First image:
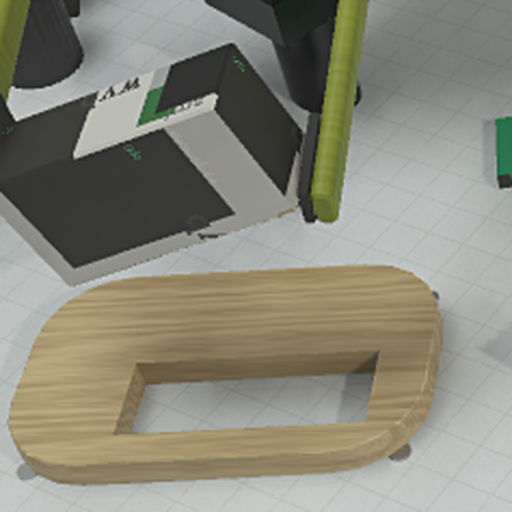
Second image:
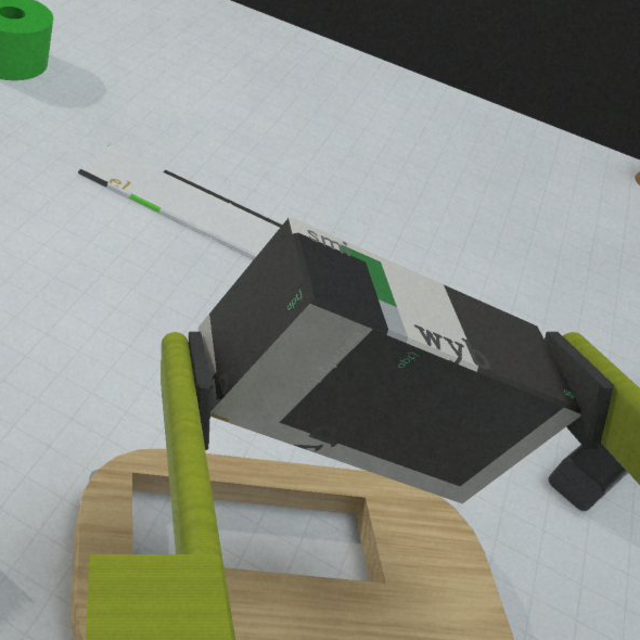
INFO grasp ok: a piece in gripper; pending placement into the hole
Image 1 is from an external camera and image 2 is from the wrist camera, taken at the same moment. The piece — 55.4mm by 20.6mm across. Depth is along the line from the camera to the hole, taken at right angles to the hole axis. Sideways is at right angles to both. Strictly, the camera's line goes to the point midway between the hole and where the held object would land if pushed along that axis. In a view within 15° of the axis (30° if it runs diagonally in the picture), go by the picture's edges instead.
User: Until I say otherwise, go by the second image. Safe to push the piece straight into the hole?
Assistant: No. Swing the piece's top 15° to the left and 10° nearer to the camera, pivoting on its bottom. Shift the piece 3.1 mm to the left and 5.4 mm further from the camera. Then guide it straight in.
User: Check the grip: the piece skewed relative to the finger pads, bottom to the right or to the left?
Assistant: Left
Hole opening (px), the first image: (248, 392)
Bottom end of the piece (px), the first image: (192, 217)
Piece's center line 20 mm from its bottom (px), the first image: (135, 151)
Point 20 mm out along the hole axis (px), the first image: (223, 330)
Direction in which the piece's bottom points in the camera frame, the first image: [0.39, 0.65, 0.66]
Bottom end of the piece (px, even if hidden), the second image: (328, 417)
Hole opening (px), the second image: (255, 526)
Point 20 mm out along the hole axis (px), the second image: (281, 474)
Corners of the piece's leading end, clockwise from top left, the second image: (199, 333), (427, 419), (456, 501), (208, 415)
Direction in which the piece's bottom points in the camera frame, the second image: [-0.47, 0.68, 0.57]
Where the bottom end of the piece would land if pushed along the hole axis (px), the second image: (259, 551)
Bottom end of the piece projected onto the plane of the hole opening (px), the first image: (253, 371)
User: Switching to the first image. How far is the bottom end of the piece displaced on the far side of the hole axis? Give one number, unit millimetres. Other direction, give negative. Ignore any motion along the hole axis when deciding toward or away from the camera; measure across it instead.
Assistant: 5.7
